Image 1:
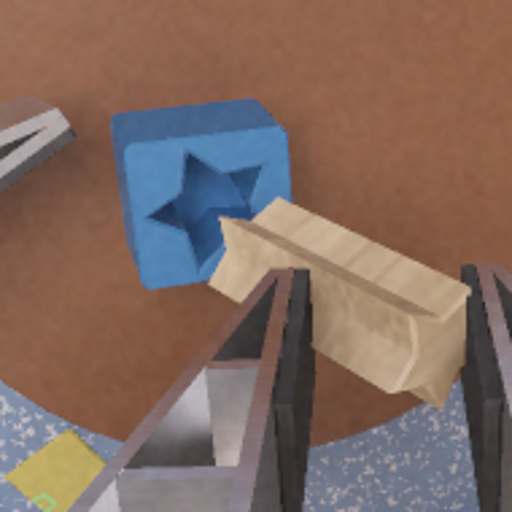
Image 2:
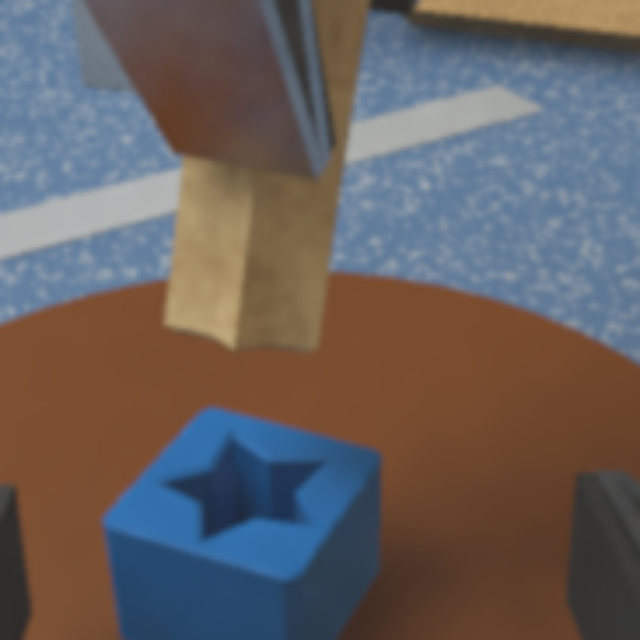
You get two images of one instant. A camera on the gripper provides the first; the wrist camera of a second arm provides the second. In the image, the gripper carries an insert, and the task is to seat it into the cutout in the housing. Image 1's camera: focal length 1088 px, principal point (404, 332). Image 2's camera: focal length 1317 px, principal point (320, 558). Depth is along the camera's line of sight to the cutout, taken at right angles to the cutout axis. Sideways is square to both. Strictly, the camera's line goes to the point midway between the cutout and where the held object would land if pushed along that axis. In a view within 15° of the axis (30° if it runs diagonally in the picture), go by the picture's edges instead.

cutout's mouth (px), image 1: (214, 209)
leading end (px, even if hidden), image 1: (251, 249)
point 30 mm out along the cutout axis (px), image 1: (253, 276)
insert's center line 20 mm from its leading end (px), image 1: (327, 290)
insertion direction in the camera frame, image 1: [-0.35, -0.43, 0.83]
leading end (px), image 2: (243, 336)
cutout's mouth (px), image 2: (246, 484)
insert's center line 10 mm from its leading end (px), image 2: (254, 251)
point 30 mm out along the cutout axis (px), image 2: (234, 271)
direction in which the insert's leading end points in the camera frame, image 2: [-0.15, 0.92, 0.37]
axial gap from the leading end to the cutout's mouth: 20 mm
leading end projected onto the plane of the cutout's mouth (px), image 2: (250, 475)
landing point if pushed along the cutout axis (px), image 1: (225, 206)
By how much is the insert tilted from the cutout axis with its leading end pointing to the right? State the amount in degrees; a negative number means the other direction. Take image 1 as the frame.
-19
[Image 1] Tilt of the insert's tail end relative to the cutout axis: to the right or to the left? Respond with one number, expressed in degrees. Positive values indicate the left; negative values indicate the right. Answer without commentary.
-19
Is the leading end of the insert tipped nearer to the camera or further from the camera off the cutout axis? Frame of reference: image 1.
nearer
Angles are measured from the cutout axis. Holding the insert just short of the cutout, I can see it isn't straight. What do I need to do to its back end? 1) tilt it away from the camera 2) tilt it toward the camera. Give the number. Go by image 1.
2
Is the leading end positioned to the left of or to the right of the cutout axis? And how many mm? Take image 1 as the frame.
2 mm right
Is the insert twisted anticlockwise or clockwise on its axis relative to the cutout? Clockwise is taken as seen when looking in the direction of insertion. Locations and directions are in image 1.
anticlockwise
